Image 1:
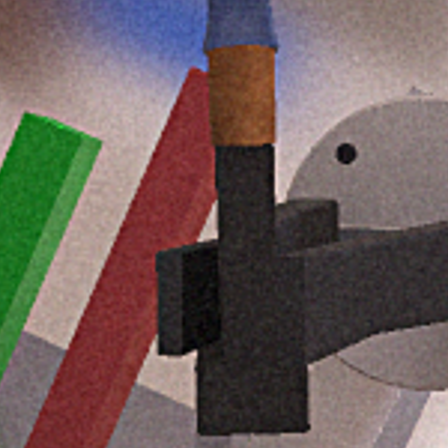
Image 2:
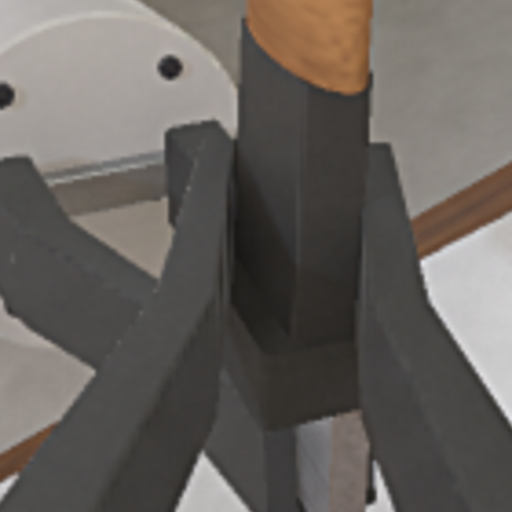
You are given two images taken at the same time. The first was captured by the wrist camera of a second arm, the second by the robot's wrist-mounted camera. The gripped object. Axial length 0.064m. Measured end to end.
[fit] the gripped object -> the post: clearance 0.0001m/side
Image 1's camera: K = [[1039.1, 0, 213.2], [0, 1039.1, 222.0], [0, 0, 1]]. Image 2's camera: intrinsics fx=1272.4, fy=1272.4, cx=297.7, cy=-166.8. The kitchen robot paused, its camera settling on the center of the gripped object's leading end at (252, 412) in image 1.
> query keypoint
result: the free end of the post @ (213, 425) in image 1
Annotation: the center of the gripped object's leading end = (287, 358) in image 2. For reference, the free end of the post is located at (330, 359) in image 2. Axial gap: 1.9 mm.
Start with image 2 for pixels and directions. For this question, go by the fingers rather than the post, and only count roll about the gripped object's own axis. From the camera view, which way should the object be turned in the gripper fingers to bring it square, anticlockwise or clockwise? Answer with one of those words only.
clockwise
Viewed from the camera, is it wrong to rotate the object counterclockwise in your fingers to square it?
Yes
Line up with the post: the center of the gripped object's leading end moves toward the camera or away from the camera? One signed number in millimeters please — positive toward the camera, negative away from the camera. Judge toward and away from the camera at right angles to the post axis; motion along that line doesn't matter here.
-2.7
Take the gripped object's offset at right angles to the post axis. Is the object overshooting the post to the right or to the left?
left
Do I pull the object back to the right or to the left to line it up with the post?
right
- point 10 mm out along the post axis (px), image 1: (213, 357)
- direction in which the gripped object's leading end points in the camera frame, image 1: [0.04, 0.99, 0.09]
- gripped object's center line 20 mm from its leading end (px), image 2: (295, 202)
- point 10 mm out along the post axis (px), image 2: (333, 286)
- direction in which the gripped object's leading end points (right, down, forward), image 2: [-0.05, 0.97, 0.23]
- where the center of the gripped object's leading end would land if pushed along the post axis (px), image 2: (287, 372)
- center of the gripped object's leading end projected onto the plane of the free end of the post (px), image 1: (252, 424)
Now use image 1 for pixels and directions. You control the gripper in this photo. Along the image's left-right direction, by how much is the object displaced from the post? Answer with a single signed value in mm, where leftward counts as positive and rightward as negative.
-5.6 mm
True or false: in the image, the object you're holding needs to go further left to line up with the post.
True
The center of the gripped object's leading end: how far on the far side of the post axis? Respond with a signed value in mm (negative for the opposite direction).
0.4
